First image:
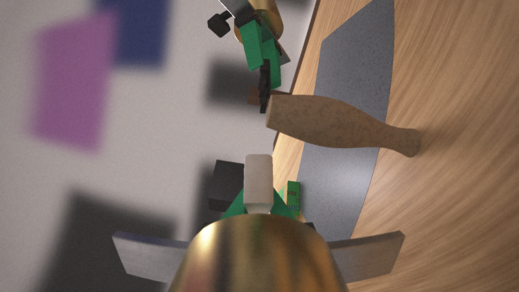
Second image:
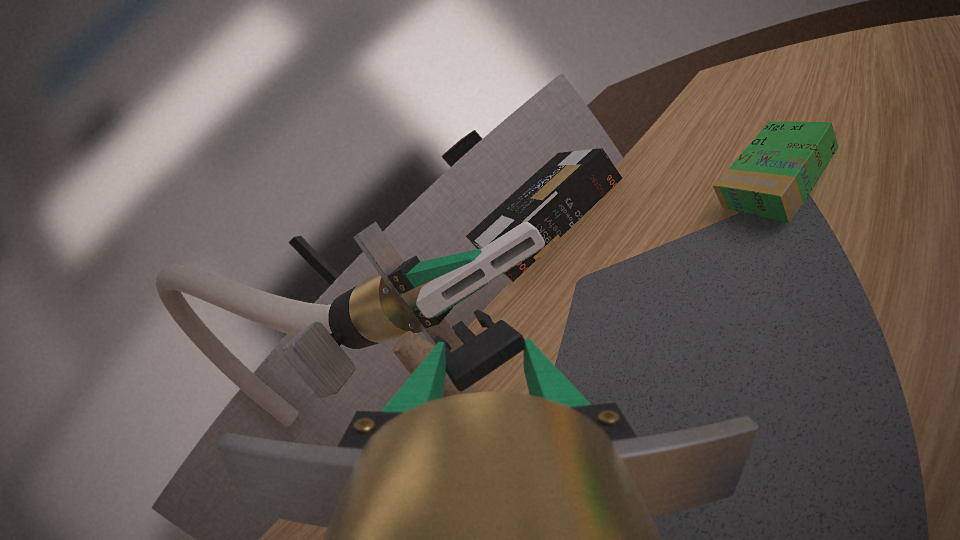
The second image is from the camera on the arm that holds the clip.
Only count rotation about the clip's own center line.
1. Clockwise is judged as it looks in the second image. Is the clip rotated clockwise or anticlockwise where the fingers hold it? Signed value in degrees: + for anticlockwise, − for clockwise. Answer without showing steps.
27
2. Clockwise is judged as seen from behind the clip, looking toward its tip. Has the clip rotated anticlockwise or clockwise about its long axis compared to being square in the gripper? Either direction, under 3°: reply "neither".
Anticlockwise
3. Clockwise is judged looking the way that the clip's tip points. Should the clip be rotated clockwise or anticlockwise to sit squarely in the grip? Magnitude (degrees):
27° clockwise
